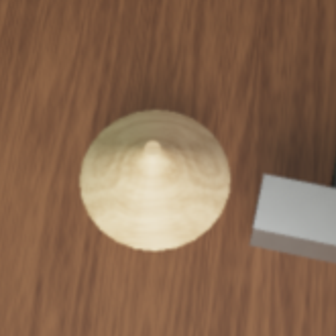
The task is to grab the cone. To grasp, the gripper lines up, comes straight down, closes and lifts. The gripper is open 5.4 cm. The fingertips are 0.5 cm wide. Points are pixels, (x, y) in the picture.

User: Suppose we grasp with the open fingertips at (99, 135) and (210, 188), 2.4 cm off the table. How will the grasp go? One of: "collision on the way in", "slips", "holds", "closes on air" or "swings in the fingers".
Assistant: slips
